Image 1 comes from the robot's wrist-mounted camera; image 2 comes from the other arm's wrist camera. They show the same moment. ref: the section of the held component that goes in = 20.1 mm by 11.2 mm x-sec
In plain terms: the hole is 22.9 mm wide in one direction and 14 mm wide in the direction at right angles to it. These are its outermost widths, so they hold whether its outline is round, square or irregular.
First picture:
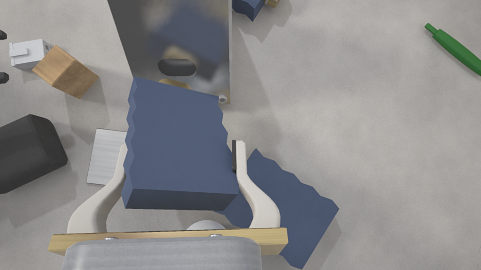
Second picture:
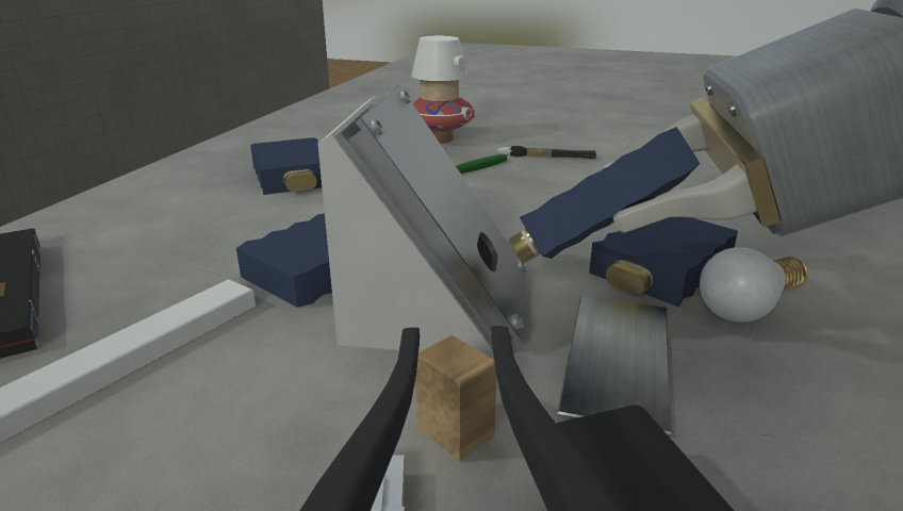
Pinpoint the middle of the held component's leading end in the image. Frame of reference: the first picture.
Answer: x=174, y=87

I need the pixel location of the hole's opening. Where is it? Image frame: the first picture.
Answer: x=176, y=69

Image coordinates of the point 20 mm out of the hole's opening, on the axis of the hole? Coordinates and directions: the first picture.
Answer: x=172, y=90

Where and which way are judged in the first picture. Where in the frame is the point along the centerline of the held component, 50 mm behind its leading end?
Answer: x=180, y=156

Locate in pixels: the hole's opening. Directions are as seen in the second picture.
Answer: x=487, y=251

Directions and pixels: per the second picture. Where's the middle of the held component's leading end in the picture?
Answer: x=516, y=251

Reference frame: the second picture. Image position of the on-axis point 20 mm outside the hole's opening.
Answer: x=529, y=228

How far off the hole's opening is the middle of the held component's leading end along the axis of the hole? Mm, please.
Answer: 11 mm

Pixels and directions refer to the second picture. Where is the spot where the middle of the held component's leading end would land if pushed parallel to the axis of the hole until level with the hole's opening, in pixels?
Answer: x=494, y=263

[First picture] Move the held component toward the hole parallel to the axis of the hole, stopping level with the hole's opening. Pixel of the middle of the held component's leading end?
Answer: x=176, y=76

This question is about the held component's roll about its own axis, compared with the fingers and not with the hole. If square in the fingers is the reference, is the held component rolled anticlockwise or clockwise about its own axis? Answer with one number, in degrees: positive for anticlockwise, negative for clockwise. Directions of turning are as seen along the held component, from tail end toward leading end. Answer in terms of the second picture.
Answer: -26.3

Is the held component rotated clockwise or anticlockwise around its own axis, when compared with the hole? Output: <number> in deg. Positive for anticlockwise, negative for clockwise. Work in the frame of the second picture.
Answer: -26.1

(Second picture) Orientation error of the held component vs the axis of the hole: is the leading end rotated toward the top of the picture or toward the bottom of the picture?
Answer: down

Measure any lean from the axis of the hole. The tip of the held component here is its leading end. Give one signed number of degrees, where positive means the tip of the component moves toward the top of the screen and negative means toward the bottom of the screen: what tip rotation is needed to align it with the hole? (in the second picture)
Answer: 1.8

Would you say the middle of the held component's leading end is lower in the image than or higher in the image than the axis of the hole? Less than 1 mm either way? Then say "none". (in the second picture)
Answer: lower

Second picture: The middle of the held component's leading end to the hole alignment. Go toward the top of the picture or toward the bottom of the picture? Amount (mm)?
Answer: up, 6 mm

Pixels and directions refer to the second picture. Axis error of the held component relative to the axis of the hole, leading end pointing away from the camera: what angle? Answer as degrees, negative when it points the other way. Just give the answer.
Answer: -10.0

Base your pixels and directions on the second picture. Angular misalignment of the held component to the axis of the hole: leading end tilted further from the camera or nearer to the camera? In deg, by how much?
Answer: nearer, 10.0°

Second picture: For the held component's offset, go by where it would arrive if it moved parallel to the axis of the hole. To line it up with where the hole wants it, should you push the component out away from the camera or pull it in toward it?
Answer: Pull in

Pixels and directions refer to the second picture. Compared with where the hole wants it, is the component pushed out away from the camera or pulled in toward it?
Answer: Pushed out
